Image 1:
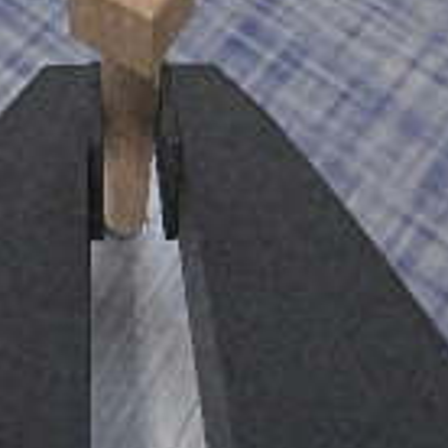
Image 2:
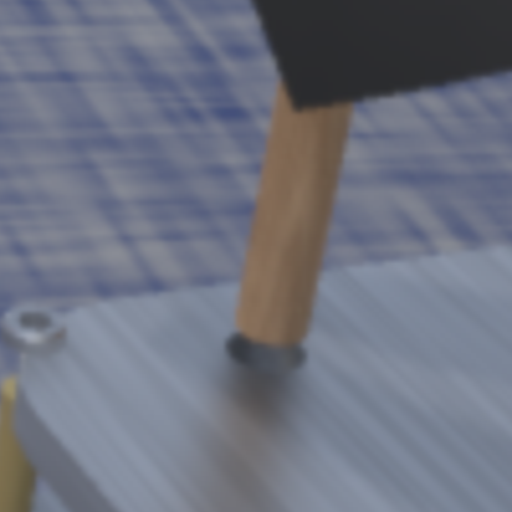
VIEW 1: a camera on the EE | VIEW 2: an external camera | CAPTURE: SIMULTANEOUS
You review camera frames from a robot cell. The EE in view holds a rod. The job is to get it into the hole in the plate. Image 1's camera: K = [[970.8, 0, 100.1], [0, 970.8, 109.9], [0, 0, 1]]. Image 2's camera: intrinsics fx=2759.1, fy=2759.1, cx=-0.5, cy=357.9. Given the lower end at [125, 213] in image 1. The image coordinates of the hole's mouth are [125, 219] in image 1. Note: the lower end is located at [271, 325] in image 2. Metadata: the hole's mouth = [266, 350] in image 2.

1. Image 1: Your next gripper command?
It's lined up and straight, so slide it straight in.
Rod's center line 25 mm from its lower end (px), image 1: [127, 151]
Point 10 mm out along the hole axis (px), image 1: [125, 197]
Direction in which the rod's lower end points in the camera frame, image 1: [0.01, 0.47, 0.88]
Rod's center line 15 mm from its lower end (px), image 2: [296, 196]
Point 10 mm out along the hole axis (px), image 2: [282, 266]
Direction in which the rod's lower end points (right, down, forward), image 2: [-0.11, 0.85, 0.51]
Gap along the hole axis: 3.0 mm
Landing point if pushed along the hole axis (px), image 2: [266, 350]
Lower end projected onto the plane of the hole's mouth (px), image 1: [125, 219]
